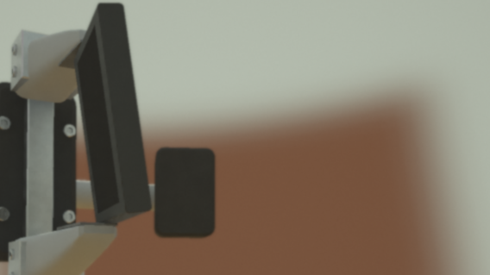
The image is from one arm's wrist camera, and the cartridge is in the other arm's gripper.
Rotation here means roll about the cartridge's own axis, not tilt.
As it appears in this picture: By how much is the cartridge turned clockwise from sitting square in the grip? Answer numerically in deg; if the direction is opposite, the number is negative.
-8
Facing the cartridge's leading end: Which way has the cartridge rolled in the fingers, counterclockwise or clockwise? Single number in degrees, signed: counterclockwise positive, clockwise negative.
8
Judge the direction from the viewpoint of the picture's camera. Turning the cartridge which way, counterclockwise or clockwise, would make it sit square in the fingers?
Clockwise
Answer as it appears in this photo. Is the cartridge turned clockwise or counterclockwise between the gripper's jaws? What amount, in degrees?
Counterclockwise, 8 deg
